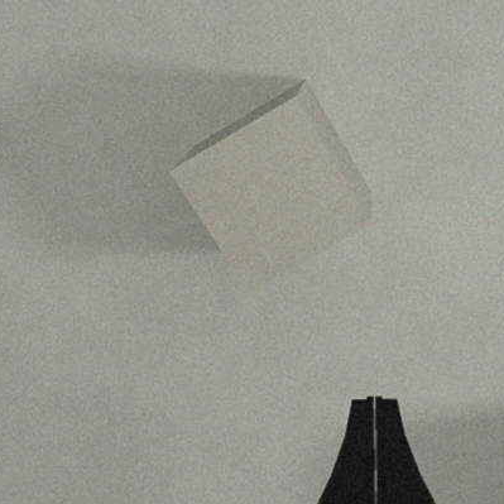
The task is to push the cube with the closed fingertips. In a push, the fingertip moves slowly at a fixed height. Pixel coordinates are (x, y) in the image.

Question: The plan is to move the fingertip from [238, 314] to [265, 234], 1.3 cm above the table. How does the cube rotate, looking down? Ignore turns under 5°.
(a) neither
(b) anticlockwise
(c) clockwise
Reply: a
